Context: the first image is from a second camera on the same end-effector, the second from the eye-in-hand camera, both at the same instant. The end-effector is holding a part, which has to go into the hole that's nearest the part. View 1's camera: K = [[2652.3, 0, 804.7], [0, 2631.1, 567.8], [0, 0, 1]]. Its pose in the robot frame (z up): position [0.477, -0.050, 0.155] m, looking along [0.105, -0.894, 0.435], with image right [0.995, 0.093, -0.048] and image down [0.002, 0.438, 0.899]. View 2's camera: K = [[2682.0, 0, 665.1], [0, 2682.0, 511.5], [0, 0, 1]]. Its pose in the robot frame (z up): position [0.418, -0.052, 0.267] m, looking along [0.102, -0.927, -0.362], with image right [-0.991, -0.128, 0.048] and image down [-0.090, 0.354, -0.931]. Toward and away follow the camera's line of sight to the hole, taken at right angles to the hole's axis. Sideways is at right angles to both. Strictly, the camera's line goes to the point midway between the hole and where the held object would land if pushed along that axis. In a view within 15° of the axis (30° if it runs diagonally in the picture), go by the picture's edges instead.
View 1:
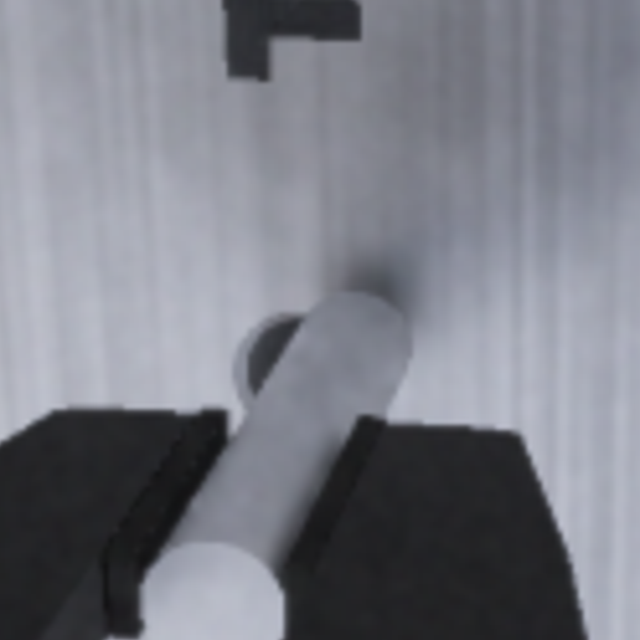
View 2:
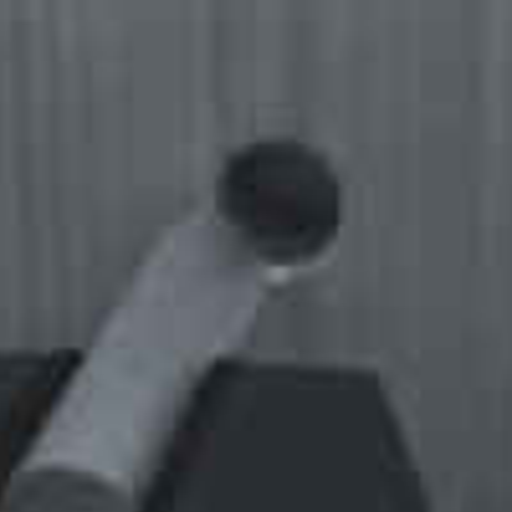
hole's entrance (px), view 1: [305, 379]
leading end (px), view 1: [356, 345]
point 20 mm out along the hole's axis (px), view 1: [239, 503]
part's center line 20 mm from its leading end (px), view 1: [296, 455]
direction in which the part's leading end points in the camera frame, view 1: [0.02, -0.40, 0.92]
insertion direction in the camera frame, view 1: [0.03, -0.43, 0.90]
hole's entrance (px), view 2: [276, 208]
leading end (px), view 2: [211, 269]
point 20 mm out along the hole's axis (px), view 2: [226, 298]
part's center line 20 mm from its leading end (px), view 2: [150, 380]
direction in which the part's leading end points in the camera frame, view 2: [0.02, -0.40, 0.92]
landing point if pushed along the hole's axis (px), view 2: [217, 259]
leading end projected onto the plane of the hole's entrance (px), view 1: [362, 332]
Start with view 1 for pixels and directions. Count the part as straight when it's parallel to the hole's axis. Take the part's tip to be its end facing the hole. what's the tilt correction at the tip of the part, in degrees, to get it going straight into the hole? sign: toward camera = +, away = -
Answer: +2°
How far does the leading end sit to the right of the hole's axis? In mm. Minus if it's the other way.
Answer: 1.9
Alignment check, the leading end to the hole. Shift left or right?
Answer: left
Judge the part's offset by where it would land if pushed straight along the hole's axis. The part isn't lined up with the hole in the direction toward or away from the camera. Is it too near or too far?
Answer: Too near
